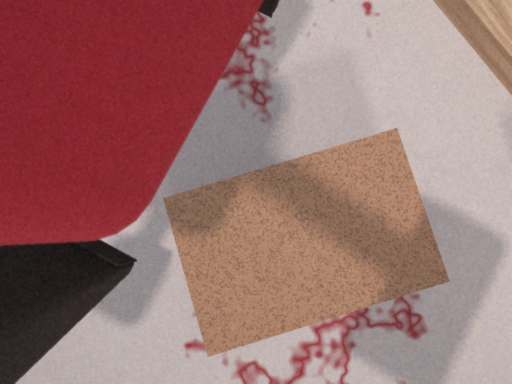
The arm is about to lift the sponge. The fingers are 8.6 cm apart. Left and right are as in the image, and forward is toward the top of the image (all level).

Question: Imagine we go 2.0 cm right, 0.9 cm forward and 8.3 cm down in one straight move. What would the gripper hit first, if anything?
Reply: The sponge
